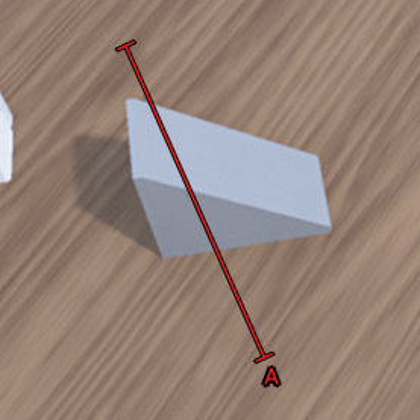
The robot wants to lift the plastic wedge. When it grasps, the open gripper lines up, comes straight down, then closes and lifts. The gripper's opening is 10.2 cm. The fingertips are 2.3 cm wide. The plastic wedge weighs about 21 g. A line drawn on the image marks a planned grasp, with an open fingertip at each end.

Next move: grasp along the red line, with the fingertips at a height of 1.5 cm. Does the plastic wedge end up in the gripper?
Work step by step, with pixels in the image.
Open fingertips: [125, 45] and [264, 357]
Way in: clear.
The fingers overlap it by 2.5 cm from their tips.
Width at the pads: 2.7 cm
Once gripped, the pads press on it head-on.
Weight: about 21 g
Center of mass: [211, 186], 0.8 cm horizontally from the middle of where it's gripped
The pads can hold that.
Answer: Yes
